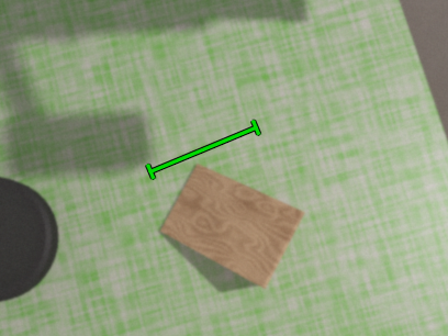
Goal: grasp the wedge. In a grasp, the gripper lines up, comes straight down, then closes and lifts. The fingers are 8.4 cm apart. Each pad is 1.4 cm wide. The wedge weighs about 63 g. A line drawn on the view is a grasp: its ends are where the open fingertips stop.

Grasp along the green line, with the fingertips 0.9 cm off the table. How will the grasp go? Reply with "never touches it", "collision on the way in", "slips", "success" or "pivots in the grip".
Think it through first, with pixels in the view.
Open fingertips: [150, 171] and [255, 127]
Way in: clear.
Between the pads: nothing. They close 0.7 cm short of it.
Answer: never touches it
